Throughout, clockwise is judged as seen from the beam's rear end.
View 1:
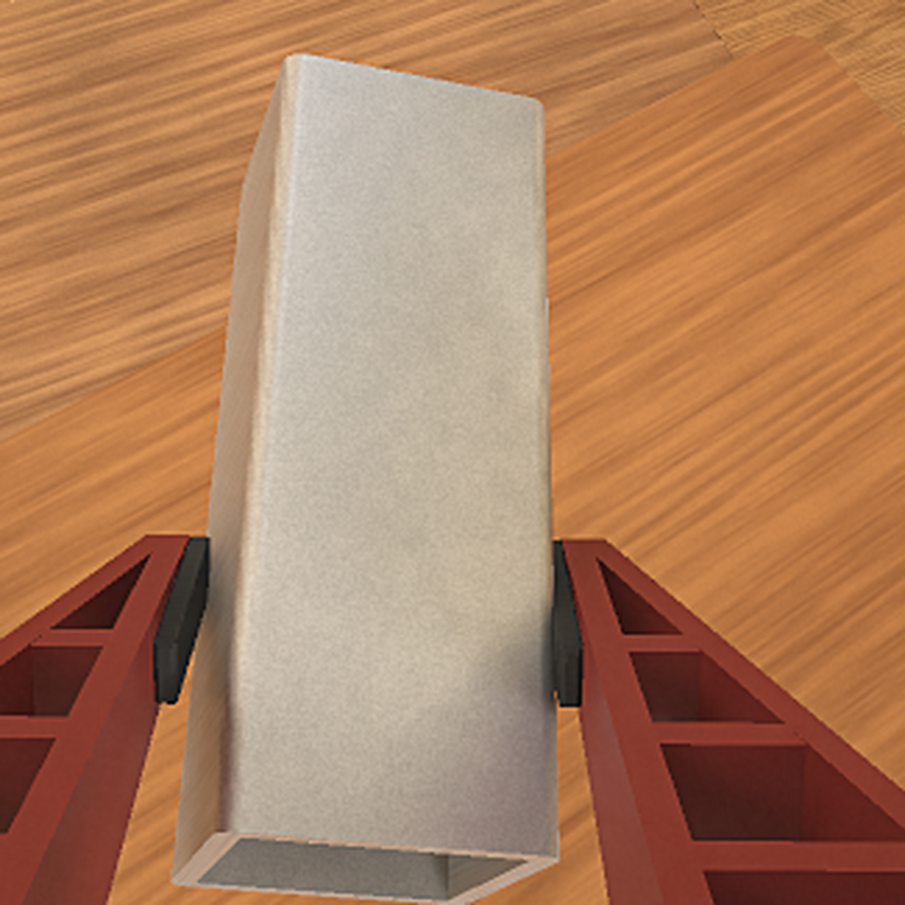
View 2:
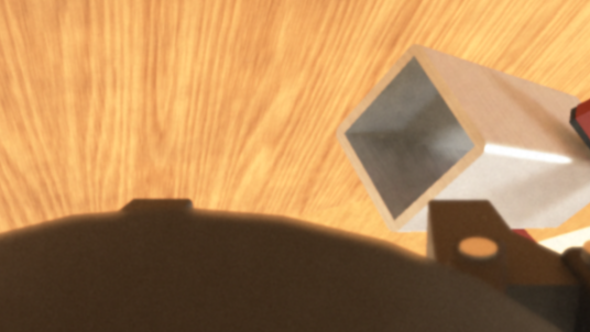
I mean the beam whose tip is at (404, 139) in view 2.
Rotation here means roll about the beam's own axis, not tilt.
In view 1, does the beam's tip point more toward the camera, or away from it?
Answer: away
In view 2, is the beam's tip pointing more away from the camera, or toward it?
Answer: toward
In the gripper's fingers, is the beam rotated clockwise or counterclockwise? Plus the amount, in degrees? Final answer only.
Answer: 15° clockwise
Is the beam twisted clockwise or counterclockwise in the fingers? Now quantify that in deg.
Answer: 15° clockwise
